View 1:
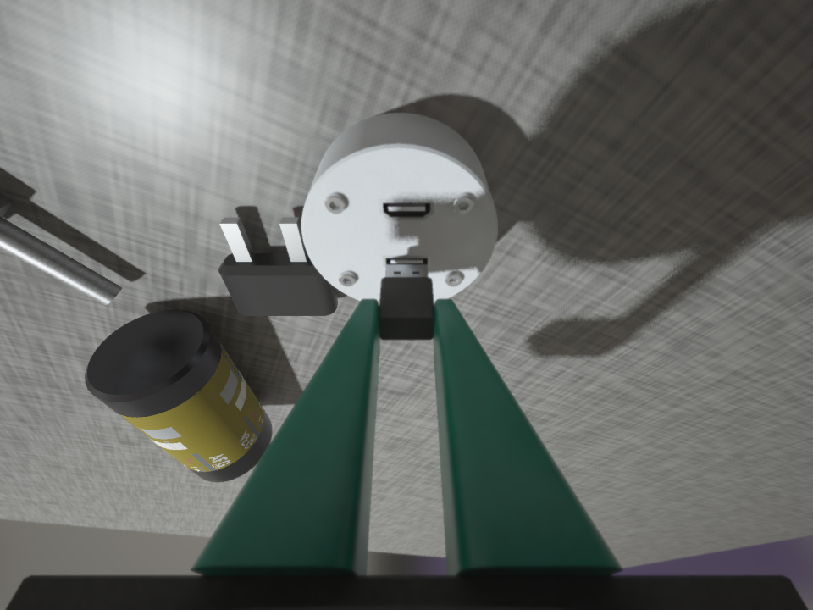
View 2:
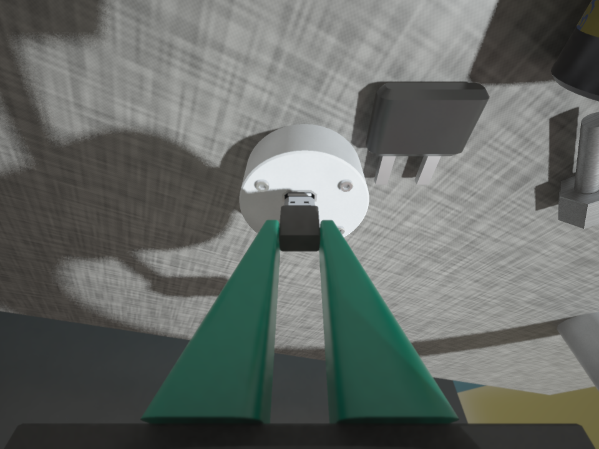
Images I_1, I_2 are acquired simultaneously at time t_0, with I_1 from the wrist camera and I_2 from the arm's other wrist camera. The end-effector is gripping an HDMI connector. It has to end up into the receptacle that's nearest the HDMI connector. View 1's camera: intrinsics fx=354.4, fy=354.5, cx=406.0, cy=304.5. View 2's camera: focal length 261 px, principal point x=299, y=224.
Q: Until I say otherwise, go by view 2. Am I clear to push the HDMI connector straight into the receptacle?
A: Yes. It's lined up and straight, so slide it straight in.

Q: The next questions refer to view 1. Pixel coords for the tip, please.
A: x=406, y=269

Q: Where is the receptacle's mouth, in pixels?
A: x=406, y=263

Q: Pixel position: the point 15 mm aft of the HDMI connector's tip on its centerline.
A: x=406, y=301

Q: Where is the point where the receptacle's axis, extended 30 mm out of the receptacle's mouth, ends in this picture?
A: x=406, y=330

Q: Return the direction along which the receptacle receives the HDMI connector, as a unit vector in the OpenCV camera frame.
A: [0.00, -0.72, 0.69]

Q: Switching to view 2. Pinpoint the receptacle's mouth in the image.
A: x=299, y=195

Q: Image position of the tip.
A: x=299, y=200

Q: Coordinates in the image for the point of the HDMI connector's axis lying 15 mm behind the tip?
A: x=299, y=223

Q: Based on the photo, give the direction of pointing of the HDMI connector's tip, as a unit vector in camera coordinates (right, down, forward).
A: [0.00, -0.72, 0.70]

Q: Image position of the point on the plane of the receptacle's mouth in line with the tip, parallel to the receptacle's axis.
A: x=299, y=195

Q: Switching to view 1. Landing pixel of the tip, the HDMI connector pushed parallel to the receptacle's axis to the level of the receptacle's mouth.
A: x=406, y=263
